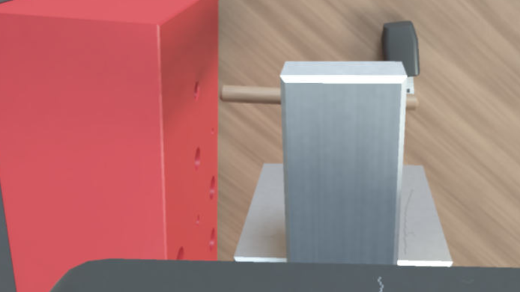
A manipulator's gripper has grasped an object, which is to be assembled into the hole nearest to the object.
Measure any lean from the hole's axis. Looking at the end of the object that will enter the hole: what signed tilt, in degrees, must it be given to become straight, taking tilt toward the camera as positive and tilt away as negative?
-2°
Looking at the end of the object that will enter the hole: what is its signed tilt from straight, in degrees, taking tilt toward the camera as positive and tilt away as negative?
2°
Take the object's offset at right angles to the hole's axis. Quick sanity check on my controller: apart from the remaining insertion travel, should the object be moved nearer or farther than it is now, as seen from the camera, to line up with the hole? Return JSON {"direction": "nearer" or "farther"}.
{"direction": "farther"}
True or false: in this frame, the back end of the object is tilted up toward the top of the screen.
True
